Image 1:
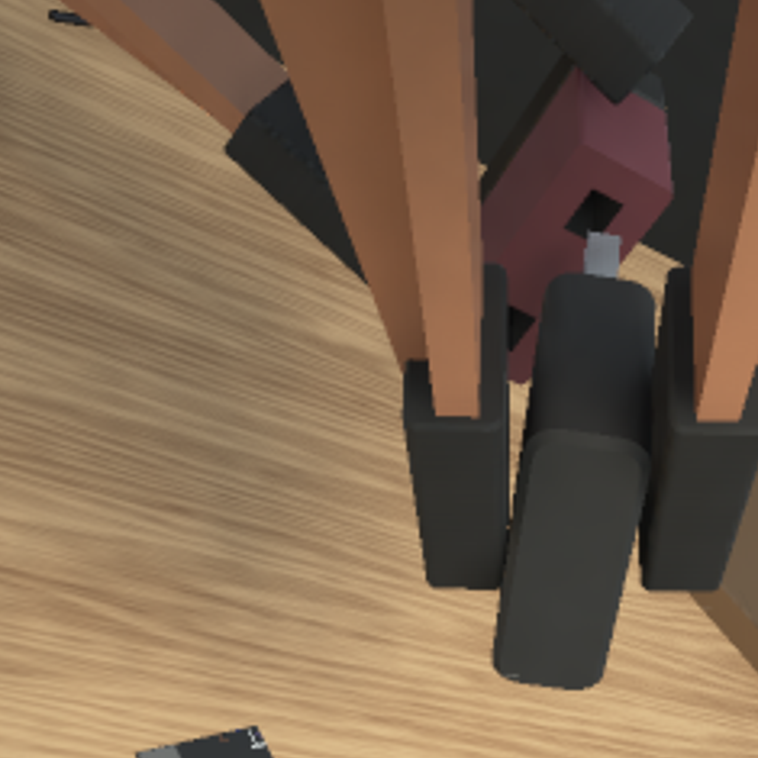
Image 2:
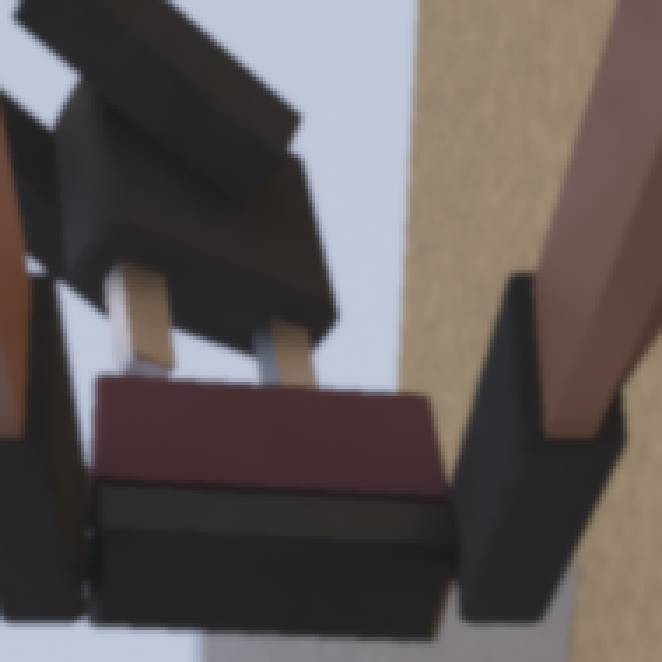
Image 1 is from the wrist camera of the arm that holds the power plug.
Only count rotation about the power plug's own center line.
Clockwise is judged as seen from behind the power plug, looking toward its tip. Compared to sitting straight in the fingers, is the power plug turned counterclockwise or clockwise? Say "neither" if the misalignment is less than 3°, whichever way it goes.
Clockwise

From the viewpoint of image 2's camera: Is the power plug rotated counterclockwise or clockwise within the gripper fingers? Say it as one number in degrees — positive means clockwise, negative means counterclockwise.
-7

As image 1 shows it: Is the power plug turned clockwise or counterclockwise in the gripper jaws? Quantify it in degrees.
7° clockwise

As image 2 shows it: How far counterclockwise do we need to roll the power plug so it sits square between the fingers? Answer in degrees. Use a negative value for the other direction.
-7
